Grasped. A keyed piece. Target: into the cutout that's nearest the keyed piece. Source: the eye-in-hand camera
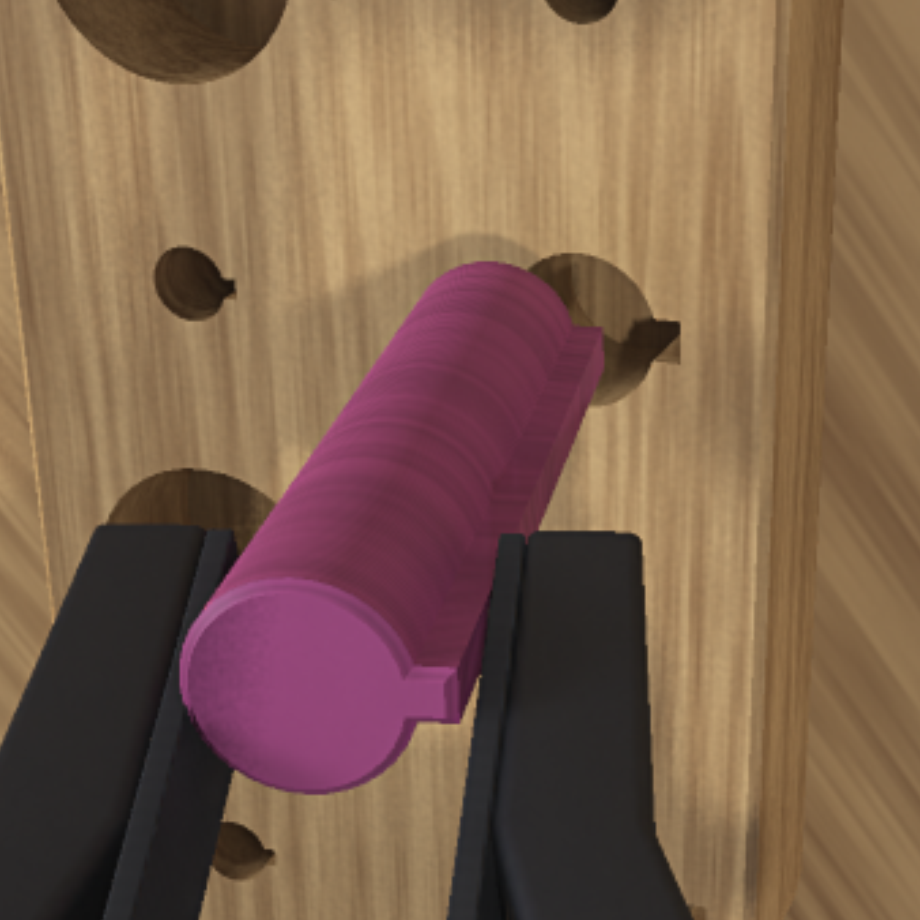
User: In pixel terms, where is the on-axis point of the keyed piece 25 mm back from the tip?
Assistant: (440,436)
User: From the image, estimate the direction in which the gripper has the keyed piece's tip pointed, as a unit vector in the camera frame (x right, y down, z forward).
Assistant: [0.04, -0.44, 0.90]
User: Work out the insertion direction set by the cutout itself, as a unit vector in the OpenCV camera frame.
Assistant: [0.23, -0.42, 0.88]
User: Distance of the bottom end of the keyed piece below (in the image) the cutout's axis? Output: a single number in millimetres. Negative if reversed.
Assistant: -3.1
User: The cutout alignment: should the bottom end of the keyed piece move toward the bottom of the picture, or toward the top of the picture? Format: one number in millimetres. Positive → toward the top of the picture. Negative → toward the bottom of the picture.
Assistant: -3.1
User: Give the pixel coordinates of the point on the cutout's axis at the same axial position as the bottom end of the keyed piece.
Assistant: (528,376)
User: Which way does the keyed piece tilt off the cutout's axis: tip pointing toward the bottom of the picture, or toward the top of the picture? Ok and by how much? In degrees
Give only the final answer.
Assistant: 0.4° up
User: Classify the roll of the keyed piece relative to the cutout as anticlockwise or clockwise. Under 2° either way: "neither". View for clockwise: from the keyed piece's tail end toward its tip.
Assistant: neither
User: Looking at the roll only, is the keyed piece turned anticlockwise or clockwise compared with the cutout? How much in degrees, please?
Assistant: 0.7° anticlockwise
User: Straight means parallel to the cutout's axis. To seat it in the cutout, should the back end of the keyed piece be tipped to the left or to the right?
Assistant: left
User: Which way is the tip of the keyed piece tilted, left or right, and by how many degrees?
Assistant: Left, 11.0 degrees
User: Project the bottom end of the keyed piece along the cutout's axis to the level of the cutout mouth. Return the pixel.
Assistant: (548,297)
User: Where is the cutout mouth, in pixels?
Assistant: (580,331)
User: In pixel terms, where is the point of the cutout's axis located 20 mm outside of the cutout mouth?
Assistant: (504,397)
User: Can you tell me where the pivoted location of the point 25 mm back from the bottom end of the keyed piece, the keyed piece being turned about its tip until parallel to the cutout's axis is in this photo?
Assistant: (381,432)
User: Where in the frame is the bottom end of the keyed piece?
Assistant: (494,340)
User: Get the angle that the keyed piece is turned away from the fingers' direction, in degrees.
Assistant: 19.9
